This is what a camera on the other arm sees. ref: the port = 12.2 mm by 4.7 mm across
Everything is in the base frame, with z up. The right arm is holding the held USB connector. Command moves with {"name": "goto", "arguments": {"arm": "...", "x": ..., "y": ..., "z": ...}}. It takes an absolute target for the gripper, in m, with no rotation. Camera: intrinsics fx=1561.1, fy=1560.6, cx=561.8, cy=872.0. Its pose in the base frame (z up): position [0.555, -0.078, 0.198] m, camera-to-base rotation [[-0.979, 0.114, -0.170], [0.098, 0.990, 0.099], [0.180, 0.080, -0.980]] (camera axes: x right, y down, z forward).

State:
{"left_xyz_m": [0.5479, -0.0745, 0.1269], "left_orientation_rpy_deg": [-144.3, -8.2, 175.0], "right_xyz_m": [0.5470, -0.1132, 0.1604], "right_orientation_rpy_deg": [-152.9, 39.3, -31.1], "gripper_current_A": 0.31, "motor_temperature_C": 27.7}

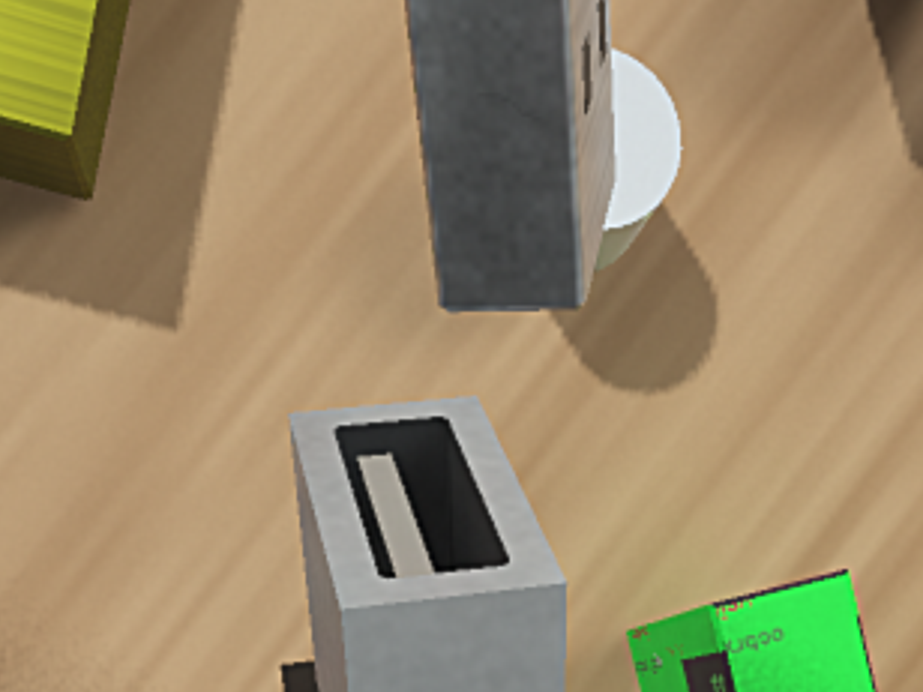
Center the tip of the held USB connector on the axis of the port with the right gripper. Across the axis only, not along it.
{"name": "goto", "arguments": {"arm": "right", "x": 0.5510, "y": -0.1147, "z": 0.1583}}

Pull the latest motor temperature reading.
27.7 C
